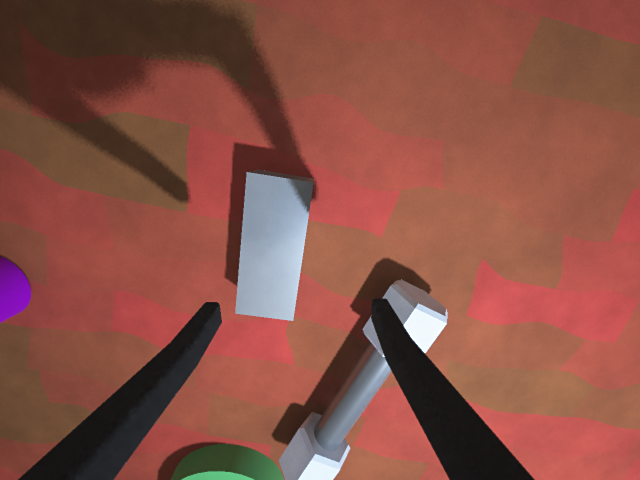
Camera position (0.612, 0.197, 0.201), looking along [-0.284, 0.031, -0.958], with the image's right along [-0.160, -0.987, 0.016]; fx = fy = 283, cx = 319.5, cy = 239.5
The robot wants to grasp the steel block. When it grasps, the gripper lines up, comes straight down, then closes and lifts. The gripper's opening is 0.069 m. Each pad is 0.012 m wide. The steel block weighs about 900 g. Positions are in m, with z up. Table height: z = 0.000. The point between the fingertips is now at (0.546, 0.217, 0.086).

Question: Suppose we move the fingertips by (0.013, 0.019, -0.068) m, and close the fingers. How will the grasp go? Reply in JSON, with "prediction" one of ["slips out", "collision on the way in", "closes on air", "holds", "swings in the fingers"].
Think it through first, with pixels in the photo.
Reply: Open fingertips: (220, 247) and (322, 245)
Their height above the table: 0.018 m
Way in: clear.
The fingers overlap it by 0.013 m from their tips.
Width at the pads: 0.040 m
Once gripped, the pads press on it about 10° from head-on.
Weight: about 900 g
Center of mass: (275, 245), 0.001 m horizontally from the middle of where it's gripped
The pads can hold that.
Answer: {"prediction": "holds"}

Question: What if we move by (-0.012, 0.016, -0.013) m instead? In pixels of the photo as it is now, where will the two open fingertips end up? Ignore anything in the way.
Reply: (204, 325) and (338, 322)

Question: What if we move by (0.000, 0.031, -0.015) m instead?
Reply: (171, 306) and (306, 304)
